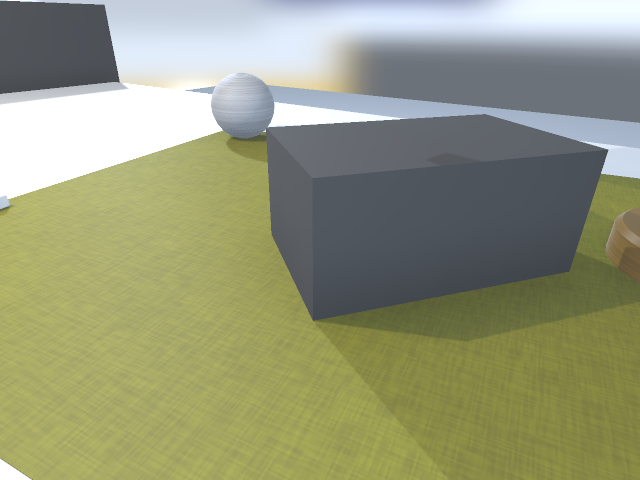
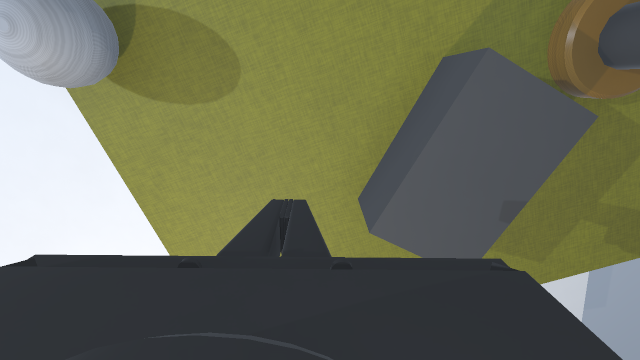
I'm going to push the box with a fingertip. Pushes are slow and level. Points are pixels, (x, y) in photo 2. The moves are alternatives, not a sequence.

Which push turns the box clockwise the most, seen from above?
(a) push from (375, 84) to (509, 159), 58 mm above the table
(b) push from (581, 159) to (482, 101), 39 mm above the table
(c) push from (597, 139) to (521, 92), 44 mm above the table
(a)

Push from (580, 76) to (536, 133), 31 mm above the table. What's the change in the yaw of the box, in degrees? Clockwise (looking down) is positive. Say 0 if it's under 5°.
10

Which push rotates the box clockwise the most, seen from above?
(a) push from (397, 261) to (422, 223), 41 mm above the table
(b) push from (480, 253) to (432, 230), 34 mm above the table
(b)

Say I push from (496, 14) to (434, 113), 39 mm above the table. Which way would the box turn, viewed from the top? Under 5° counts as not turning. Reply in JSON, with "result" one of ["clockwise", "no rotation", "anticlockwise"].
{"result": "anticlockwise"}
